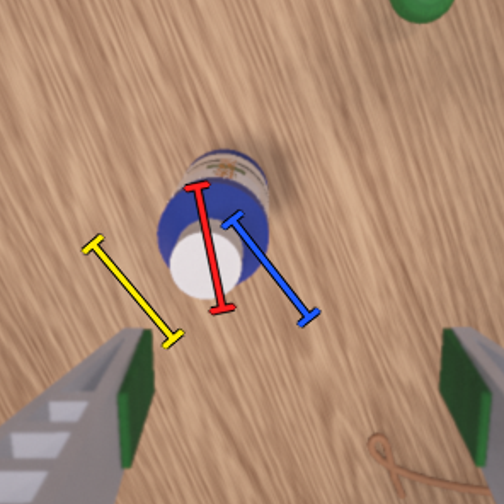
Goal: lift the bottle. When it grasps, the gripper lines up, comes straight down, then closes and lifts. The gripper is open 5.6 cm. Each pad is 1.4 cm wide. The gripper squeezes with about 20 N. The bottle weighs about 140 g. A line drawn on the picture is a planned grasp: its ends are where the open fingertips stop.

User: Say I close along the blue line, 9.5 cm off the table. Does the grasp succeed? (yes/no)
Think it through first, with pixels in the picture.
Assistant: Open fingertips: [232, 219] and [308, 317]
Way in: a finger hits the bottle at [216, 244].
Answer: no
